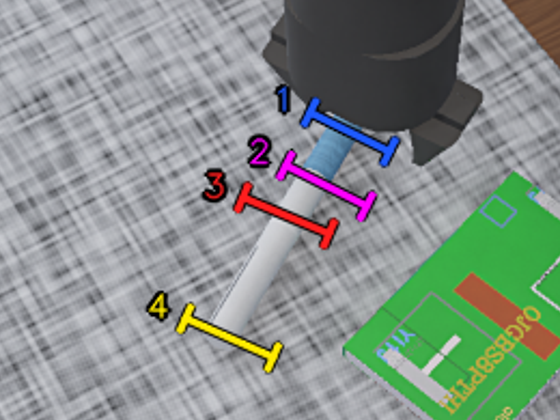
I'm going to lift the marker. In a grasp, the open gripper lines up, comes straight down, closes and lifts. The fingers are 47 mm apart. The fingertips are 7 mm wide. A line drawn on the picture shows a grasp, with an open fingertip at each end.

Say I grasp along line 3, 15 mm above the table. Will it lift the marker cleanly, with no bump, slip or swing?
No.
